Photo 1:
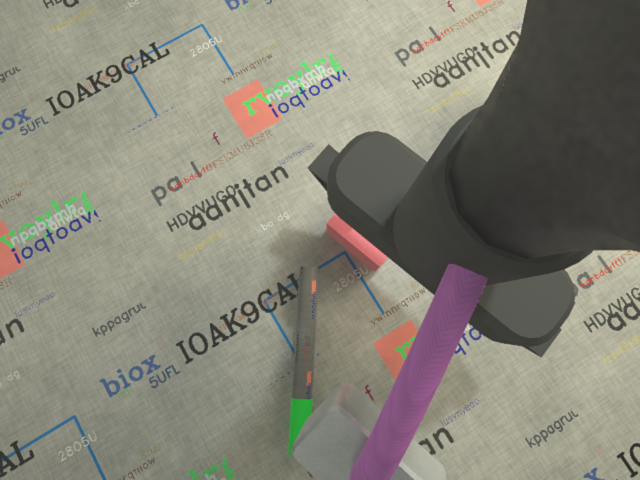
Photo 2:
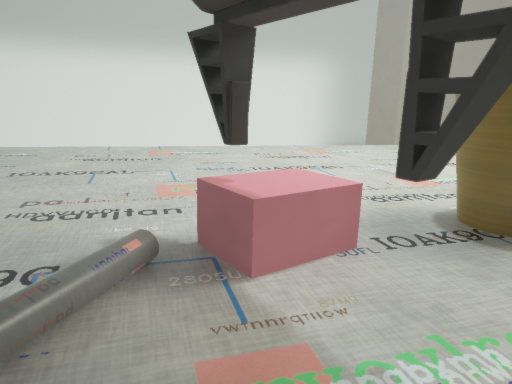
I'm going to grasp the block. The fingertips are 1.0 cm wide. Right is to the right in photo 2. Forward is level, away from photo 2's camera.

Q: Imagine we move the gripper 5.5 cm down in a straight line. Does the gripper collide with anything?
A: Yes.
